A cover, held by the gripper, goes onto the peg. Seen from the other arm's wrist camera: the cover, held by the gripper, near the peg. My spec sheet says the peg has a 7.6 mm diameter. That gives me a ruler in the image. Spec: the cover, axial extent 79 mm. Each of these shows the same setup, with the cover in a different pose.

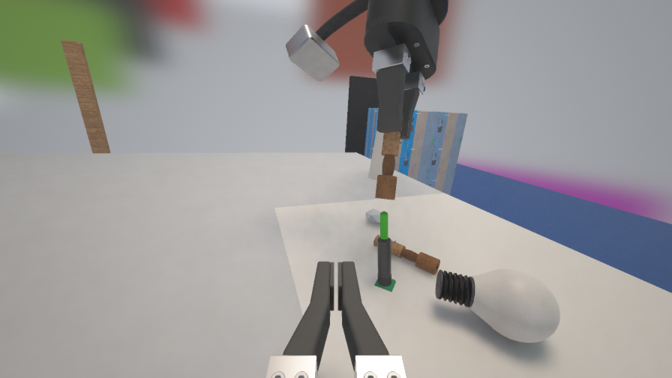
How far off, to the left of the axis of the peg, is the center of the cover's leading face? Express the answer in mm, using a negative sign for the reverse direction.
-0.9
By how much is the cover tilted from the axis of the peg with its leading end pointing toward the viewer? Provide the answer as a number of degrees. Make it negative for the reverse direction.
19
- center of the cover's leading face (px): (384, 198)
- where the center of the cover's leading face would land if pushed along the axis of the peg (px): (384, 212)

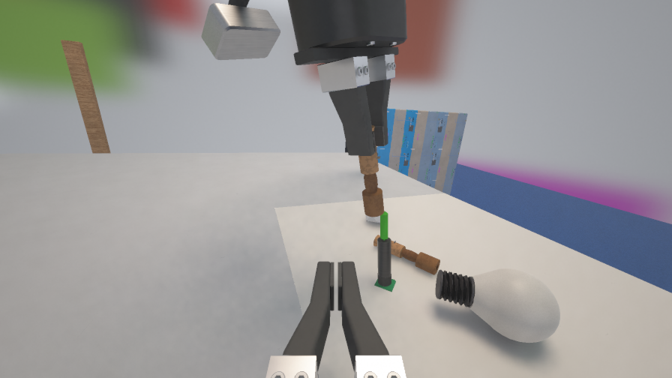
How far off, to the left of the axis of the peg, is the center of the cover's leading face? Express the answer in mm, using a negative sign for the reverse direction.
9.0
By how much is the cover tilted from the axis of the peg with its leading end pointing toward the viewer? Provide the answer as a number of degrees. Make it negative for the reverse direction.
-11
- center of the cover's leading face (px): (374, 211)
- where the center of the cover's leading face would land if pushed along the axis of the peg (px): (374, 214)

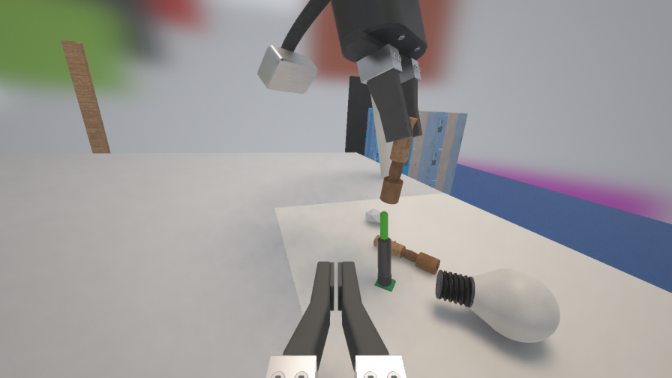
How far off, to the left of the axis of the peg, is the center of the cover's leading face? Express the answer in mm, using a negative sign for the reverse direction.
-4.8
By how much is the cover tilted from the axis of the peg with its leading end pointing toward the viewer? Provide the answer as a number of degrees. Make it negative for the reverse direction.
-8
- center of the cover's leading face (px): (389, 199)
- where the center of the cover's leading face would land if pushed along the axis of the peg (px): (389, 208)

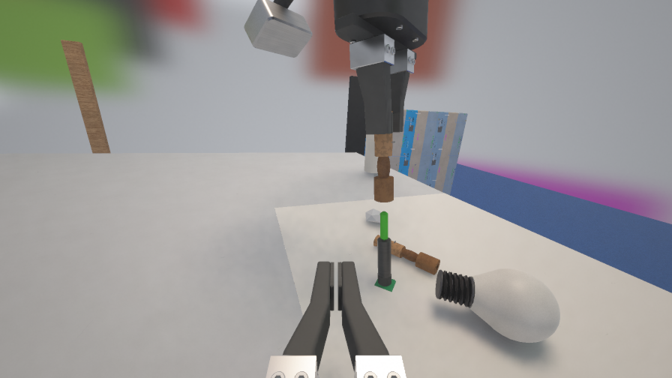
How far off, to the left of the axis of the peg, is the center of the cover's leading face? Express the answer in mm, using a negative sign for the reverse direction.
0.0
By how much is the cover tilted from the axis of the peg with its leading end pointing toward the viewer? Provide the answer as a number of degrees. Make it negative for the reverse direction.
0
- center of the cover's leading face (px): (383, 199)
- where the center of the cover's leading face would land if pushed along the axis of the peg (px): (384, 211)

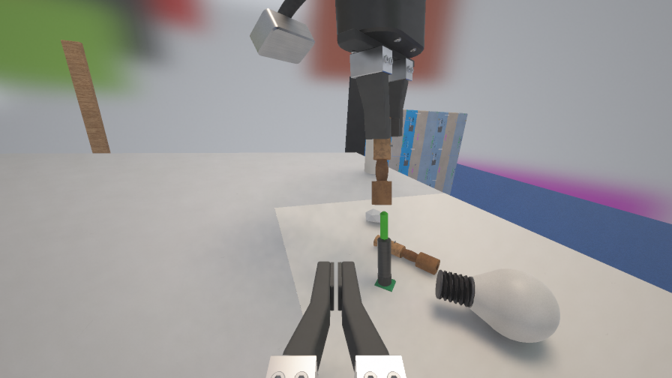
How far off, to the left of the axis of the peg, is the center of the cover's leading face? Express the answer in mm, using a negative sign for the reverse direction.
2.1
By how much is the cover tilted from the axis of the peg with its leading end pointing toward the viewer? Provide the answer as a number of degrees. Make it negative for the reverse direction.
16
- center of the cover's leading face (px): (381, 204)
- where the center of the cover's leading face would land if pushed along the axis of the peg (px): (381, 215)

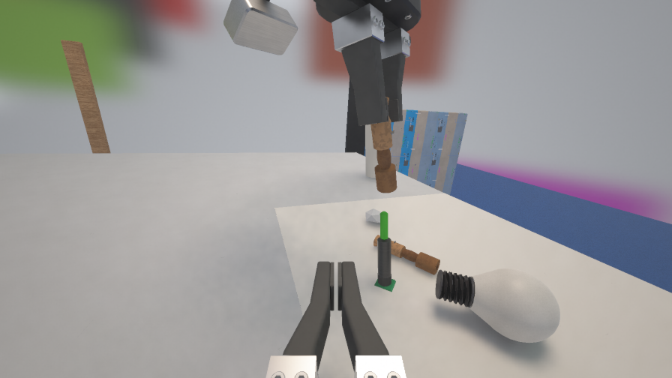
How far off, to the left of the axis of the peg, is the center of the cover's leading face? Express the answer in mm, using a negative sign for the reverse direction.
-2.8
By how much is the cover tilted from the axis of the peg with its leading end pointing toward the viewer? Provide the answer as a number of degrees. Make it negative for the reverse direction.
-18
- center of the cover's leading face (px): (386, 187)
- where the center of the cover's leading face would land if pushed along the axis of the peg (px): (387, 212)

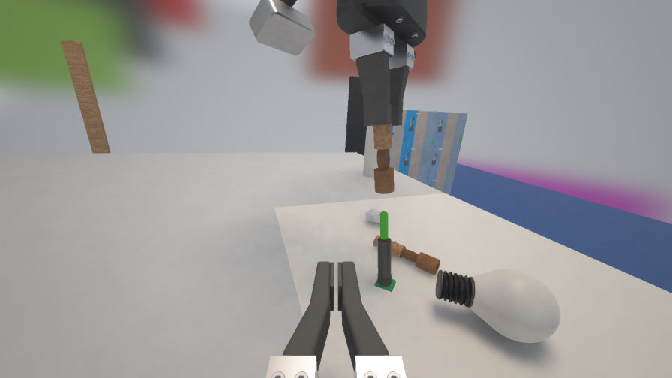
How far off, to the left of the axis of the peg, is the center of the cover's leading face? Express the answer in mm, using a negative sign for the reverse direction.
-0.6
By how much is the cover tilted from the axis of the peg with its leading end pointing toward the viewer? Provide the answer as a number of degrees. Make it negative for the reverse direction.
-4
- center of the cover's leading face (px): (384, 190)
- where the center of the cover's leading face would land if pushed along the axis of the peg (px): (384, 209)

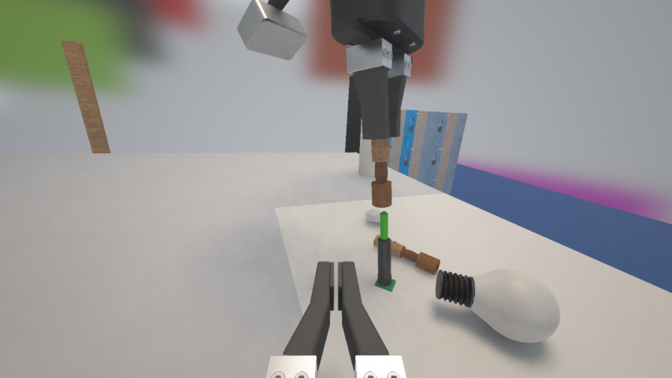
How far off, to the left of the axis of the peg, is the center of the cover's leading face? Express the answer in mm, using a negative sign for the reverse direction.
1.9
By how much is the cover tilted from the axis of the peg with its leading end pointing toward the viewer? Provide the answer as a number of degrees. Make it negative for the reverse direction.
-1
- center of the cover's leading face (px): (381, 204)
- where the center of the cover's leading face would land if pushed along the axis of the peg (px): (382, 213)
